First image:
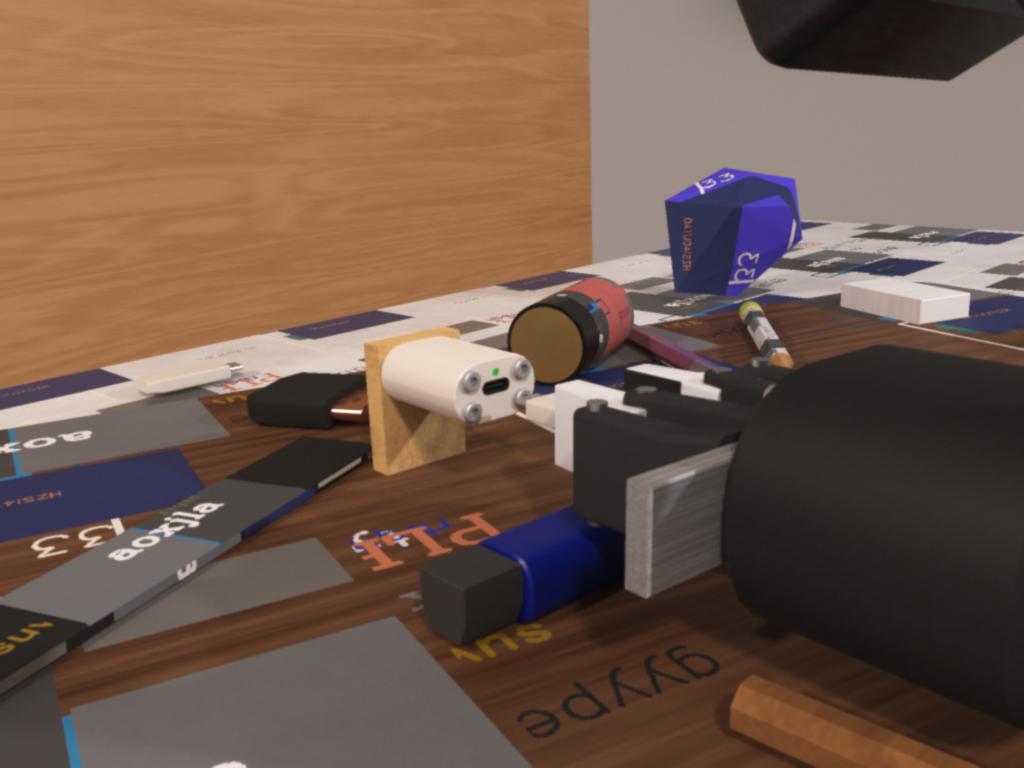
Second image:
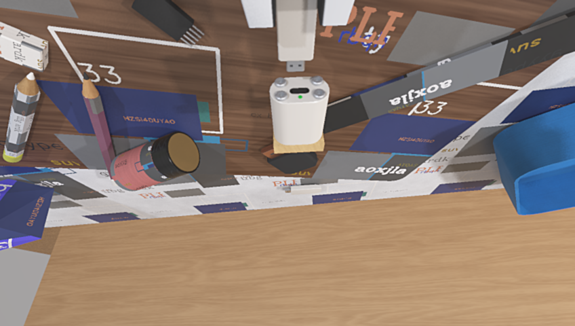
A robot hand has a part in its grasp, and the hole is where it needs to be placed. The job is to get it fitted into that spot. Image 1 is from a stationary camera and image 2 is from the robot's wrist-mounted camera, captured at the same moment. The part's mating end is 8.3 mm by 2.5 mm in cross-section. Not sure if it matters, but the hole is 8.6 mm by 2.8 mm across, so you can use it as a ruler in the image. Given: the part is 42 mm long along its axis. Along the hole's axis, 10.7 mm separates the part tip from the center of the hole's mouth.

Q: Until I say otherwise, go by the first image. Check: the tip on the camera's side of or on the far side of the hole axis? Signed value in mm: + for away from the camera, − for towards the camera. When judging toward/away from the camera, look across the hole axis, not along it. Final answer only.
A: +2.7

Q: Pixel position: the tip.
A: (527, 399)

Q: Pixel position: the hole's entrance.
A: (496, 386)

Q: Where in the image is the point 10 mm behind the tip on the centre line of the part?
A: (552, 407)

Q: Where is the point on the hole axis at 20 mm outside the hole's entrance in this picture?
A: (545, 400)

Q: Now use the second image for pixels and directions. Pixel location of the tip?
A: (295, 69)

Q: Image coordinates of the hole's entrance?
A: (299, 90)

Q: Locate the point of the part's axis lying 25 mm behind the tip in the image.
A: (296, 14)

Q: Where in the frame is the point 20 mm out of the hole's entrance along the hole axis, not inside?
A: (300, 55)

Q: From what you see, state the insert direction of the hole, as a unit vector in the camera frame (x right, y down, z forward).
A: [0.02, 0.49, 0.87]

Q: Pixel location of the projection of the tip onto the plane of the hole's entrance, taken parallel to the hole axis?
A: (295, 87)

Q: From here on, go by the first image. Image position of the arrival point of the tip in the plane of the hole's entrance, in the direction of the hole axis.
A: (501, 392)

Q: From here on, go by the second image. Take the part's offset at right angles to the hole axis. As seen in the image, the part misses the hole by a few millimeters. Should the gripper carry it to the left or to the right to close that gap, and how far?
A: To the right, 2.2 mm

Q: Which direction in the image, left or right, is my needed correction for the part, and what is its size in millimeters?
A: Right, 2.2 mm
